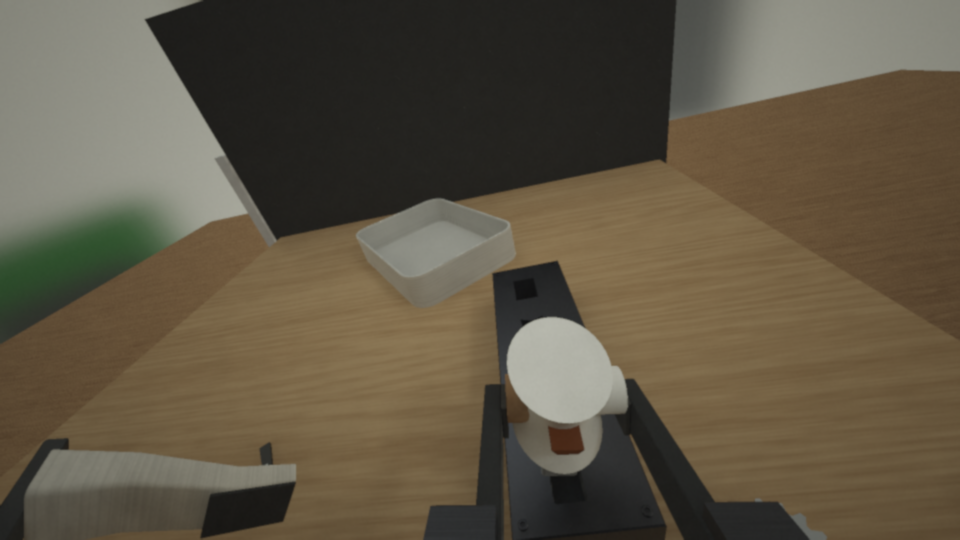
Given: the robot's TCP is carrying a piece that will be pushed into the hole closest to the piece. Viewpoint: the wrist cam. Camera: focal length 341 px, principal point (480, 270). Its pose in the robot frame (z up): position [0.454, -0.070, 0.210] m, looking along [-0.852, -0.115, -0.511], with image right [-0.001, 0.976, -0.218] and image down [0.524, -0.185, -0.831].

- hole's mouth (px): (563, 467)
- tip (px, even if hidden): (553, 441)
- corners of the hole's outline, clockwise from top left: (542, 438), (571, 434), (588, 500), (554, 504)
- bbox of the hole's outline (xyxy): [542, 434, 588, 504]
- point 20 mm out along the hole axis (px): (559, 443)
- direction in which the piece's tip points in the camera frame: [0.10, 0.81, 0.57]
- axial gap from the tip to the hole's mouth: 20.2 mm
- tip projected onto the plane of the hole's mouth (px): (558, 464)
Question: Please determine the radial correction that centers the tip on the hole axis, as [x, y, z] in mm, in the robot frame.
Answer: [1.4, 2.2, 0.0]
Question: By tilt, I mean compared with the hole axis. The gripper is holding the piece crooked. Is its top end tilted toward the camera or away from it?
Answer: toward
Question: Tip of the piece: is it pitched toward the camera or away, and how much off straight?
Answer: Away, 4°
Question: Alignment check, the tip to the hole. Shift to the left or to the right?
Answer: right
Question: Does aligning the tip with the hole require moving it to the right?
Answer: yes
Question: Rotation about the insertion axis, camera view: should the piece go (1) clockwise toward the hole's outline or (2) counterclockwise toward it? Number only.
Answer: 2
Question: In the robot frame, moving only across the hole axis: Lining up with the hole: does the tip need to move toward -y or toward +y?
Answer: +y
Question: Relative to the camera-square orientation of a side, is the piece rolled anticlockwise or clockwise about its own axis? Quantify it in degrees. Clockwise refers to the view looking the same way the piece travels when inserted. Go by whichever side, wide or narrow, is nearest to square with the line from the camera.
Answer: 11° anticlockwise
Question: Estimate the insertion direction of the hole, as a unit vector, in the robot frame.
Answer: [0.00, 0.00, -1.00]
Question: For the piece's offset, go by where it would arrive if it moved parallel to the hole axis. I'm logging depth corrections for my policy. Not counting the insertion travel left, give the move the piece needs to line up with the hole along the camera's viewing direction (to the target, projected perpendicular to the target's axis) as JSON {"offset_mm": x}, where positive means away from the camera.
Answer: {"offset_mm": -1.4}
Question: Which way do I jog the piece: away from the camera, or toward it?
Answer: toward
